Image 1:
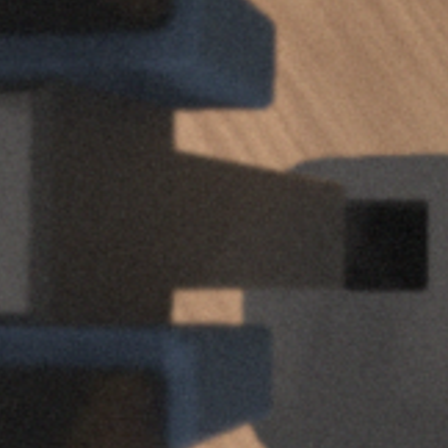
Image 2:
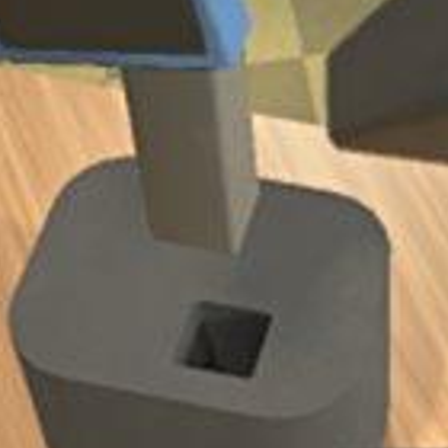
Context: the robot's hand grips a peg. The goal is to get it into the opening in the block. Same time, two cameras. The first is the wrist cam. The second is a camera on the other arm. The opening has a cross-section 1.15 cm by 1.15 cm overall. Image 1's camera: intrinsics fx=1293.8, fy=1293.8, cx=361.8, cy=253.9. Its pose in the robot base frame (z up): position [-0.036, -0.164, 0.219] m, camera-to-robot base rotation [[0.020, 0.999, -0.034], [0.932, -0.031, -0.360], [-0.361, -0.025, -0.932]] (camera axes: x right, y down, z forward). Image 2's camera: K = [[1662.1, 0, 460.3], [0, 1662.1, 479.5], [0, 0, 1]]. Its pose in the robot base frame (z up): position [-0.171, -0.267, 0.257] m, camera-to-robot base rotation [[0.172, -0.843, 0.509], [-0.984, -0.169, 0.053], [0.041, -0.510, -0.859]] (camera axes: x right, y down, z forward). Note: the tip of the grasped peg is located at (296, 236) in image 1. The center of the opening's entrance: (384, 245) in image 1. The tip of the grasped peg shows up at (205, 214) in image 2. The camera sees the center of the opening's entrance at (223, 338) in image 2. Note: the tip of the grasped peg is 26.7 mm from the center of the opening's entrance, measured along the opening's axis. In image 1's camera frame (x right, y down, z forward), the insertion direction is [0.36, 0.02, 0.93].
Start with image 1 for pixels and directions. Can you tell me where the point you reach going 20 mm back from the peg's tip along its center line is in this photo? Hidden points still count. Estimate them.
(205, 228)
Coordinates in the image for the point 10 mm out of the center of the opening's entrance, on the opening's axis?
(354, 242)
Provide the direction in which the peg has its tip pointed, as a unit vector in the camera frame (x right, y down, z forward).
[0.36, 0.02, 0.93]
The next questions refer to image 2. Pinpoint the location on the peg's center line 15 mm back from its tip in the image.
(194, 131)
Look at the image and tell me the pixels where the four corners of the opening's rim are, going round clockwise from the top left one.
(194, 298), (274, 314), (252, 380), (170, 364)
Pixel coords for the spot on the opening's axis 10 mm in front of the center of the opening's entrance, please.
(217, 295)
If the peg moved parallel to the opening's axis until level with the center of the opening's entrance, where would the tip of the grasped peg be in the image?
(223, 339)
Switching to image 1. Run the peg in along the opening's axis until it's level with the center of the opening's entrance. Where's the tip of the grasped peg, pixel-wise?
(384, 244)
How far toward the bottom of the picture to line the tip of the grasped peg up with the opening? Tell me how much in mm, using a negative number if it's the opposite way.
0.1
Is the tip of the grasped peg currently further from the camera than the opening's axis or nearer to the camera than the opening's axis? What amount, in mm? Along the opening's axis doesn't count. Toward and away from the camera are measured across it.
0.0 mm
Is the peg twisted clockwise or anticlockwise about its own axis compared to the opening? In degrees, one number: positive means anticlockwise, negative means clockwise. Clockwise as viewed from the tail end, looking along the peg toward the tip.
0.0
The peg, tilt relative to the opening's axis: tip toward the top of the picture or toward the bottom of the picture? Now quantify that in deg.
0.0 degrees
